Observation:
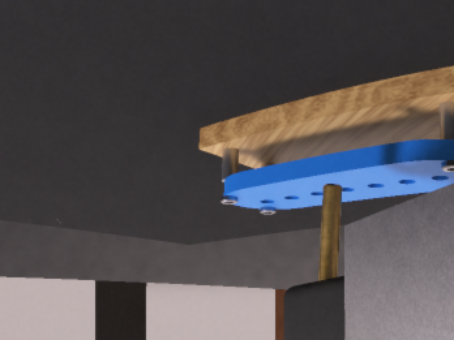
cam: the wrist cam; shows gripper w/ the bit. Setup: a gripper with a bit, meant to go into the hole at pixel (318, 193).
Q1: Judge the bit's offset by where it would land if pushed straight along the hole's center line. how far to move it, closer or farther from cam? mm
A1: farther, 38.3 mm

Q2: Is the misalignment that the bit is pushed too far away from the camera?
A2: No

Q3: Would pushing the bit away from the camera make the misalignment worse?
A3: No

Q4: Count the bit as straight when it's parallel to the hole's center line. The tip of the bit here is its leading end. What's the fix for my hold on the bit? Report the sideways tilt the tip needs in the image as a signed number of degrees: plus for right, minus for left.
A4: -3°

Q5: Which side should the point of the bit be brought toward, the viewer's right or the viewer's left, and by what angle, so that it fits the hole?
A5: The viewer's left, 3°

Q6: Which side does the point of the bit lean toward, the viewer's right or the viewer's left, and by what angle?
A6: The viewer's right, 3°

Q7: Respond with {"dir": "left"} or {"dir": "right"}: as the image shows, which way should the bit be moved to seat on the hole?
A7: {"dir": "left"}
